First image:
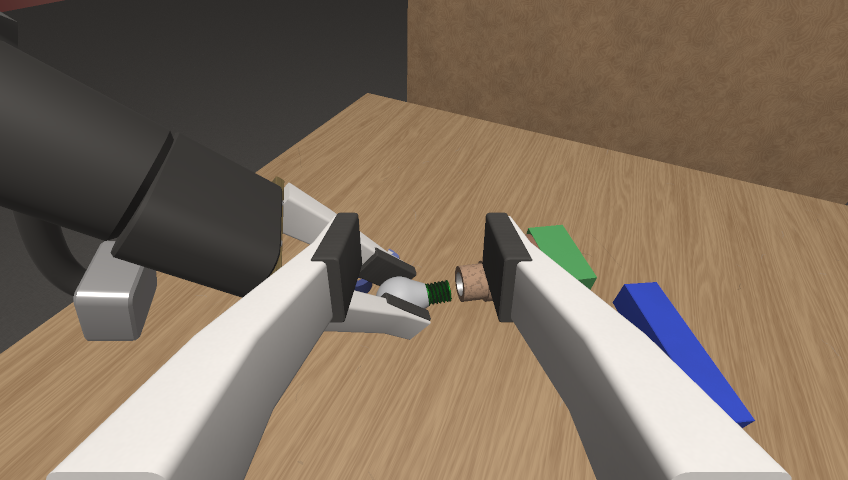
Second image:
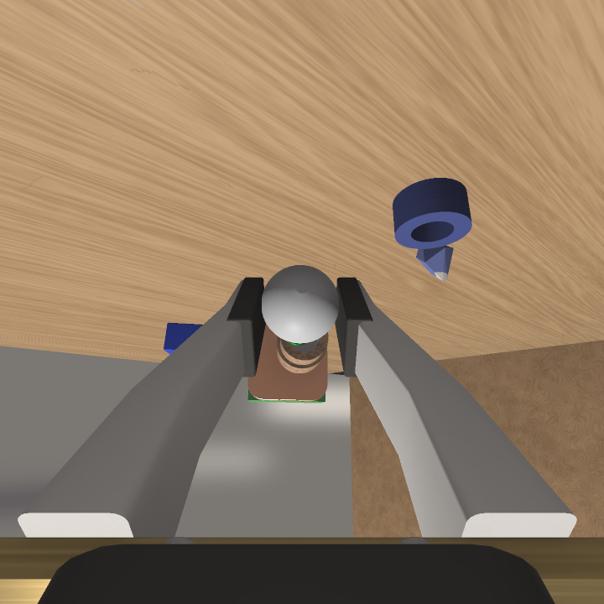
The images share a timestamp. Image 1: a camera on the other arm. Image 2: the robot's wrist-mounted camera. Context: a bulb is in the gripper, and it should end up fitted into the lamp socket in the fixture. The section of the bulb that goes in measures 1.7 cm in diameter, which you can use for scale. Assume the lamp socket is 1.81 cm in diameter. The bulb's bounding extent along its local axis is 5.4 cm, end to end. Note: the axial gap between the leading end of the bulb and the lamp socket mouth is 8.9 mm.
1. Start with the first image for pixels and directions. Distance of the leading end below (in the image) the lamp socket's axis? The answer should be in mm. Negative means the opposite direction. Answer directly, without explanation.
4.0

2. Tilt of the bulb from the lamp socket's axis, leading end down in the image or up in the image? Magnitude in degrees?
4° up

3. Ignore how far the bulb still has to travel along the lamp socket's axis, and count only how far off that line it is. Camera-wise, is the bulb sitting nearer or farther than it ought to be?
nearer

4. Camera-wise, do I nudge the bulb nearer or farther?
farther

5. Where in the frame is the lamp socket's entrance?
[459, 283]

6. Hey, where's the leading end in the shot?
[449, 290]

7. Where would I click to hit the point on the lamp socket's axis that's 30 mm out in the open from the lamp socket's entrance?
[419, 288]

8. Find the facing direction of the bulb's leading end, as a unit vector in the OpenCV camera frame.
[0.98, -0.17, 0.12]

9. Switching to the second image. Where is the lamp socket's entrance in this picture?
[304, 336]

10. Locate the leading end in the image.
[297, 330]

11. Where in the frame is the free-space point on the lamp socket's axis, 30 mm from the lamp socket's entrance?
[309, 322]

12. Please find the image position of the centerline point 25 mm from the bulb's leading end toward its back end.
[299, 314]

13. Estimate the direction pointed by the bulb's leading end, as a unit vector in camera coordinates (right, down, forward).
[-0.05, 0.39, 0.92]

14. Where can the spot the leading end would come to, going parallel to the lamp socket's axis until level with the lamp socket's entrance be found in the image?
[296, 334]

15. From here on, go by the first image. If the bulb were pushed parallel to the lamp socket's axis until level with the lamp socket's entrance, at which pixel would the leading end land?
[460, 289]

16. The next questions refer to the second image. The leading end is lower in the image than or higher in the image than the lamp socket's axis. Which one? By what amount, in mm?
0.8 mm higher
